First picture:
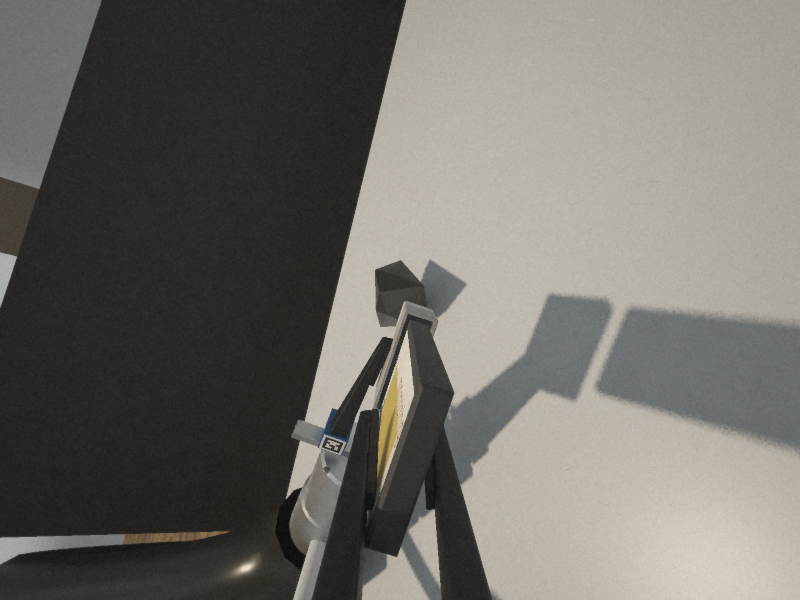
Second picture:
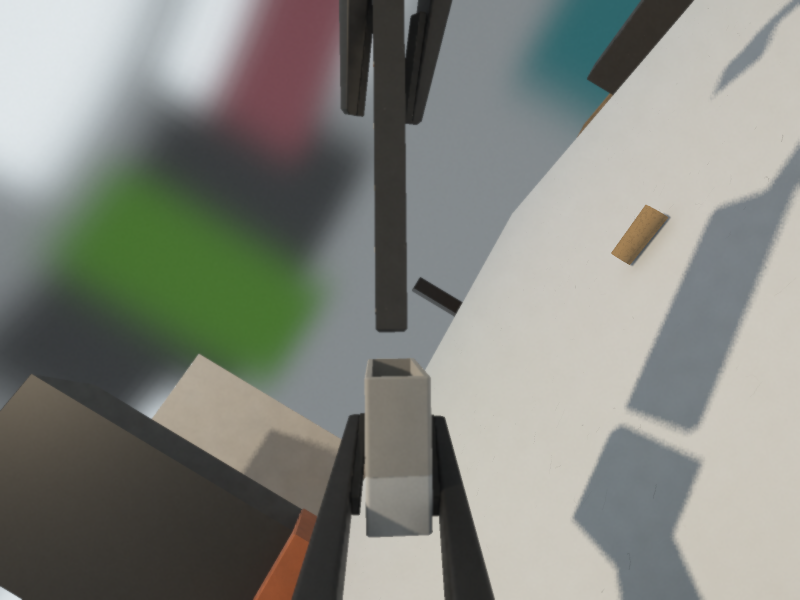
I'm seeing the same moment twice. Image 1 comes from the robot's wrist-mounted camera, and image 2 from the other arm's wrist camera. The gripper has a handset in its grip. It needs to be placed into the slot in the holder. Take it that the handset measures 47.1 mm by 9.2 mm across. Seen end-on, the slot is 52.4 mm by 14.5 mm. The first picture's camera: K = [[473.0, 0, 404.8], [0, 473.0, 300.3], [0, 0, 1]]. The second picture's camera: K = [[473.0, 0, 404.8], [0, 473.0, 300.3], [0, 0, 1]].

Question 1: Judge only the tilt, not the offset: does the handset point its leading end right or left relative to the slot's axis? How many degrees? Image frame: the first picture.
0.0°
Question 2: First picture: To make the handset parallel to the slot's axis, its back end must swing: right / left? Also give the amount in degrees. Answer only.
0.0°
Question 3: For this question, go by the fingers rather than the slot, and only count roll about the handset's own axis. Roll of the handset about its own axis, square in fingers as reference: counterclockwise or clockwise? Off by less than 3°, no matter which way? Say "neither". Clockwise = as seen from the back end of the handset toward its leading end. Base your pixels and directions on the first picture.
clockwise
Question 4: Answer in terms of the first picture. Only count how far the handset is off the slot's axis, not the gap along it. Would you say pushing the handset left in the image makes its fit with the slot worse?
Yes
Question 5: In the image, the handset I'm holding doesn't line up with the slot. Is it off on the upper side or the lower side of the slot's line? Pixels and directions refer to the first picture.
upper
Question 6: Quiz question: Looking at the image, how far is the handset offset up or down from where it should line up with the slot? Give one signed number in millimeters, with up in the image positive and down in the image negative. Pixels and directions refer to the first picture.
+2.3 mm
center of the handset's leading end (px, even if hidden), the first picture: (403, 367)
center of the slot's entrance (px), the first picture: (405, 365)
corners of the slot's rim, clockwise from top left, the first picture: (407, 313), (434, 322), (402, 416), (376, 408)
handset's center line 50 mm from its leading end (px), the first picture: (405, 398)
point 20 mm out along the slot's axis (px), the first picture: (405, 375)
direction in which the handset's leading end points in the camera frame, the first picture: [-0.01, -0.11, 0.99]
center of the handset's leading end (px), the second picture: (389, 329)
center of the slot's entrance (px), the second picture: (394, 366)
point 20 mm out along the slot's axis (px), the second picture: (393, 305)
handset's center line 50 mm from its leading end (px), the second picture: (387, 182)
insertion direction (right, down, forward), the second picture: [0.01, 1.00, -0.03]
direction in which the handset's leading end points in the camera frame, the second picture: [0.01, 1.00, -0.03]
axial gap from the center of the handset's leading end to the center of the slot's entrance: 0.0120 m
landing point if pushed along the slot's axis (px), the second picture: (389, 365)
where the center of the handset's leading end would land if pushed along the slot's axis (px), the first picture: (403, 361)
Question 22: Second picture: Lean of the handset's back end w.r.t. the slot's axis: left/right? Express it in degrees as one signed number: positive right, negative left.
0.0
